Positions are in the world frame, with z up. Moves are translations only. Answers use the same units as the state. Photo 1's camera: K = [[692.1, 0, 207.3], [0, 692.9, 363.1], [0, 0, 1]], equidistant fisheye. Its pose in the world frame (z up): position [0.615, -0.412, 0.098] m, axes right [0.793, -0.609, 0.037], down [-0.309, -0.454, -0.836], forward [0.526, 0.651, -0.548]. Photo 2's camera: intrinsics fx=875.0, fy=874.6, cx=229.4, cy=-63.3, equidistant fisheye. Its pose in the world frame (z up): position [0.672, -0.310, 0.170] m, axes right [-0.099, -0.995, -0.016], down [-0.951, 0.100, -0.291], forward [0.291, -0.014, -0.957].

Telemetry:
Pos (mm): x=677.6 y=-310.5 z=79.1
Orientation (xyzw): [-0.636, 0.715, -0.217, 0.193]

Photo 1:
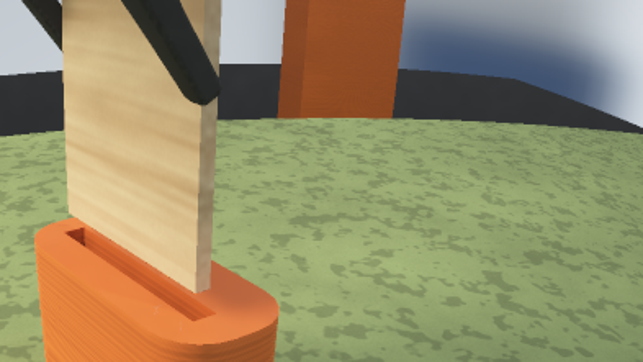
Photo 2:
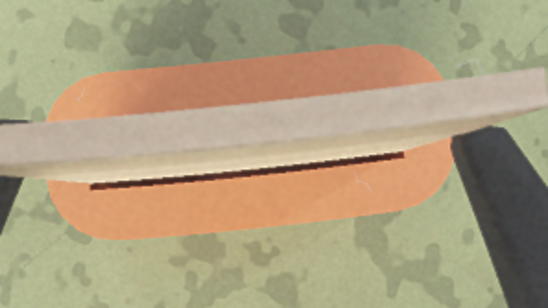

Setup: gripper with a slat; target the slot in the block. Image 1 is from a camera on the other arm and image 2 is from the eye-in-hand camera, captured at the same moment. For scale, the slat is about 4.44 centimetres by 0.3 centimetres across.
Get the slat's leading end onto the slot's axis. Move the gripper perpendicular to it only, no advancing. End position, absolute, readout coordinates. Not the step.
x=677.6 y=-310.5 z=79.1
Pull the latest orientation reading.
[-0.636, 0.715, -0.217, 0.193]
